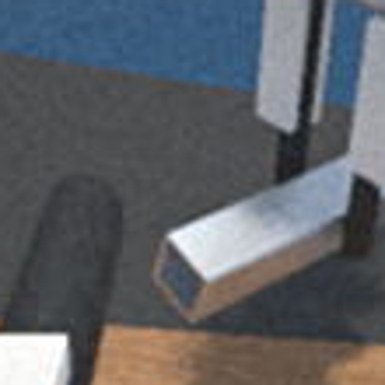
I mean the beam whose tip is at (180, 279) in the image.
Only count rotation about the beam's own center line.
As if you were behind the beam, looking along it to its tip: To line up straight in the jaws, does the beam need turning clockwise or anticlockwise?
Clockwise
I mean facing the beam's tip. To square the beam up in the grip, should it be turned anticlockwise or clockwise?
Anticlockwise
